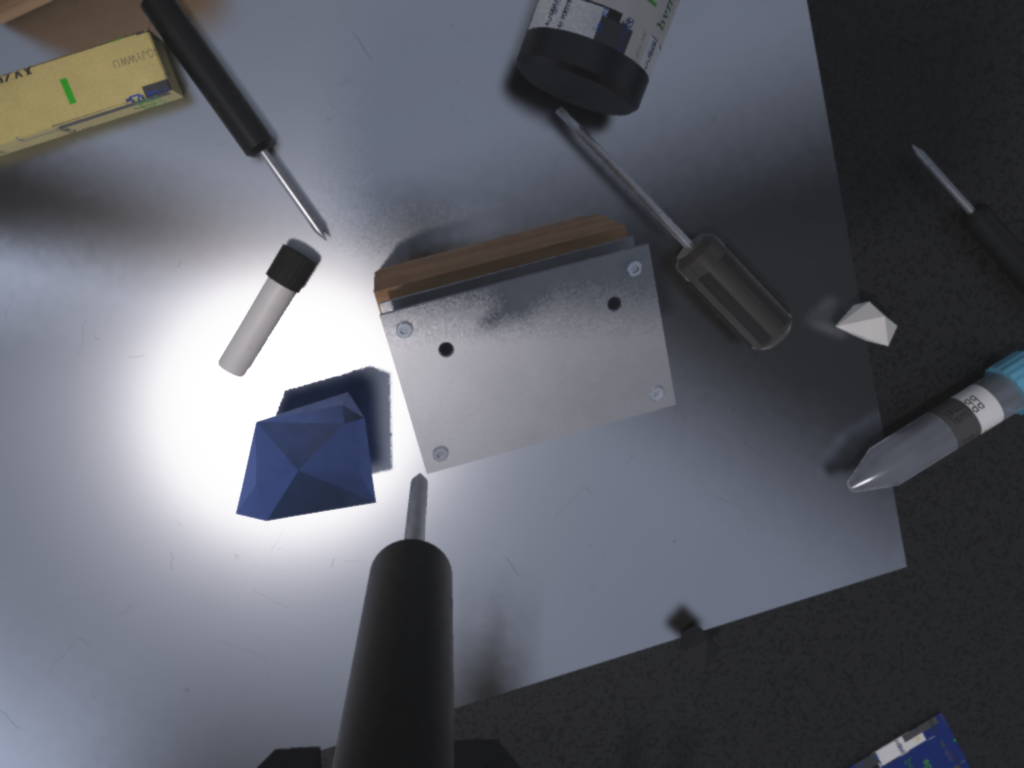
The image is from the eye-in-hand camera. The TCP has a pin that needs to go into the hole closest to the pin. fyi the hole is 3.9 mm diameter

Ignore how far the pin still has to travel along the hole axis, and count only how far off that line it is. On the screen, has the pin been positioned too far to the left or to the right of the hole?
It has been positioned too far to the left.

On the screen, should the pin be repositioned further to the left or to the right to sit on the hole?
It should be repositioned further to the right.

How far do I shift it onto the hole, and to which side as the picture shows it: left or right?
11.2 mm to the right

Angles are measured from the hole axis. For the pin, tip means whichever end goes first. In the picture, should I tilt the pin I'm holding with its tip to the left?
Yes

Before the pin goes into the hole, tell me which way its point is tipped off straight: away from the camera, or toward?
Away

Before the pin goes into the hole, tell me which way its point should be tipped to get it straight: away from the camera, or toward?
Toward

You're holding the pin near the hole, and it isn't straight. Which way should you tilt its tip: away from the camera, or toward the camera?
toward

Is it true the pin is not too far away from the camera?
No

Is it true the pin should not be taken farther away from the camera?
Yes

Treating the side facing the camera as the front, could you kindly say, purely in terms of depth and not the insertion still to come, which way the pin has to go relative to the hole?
Toward the front
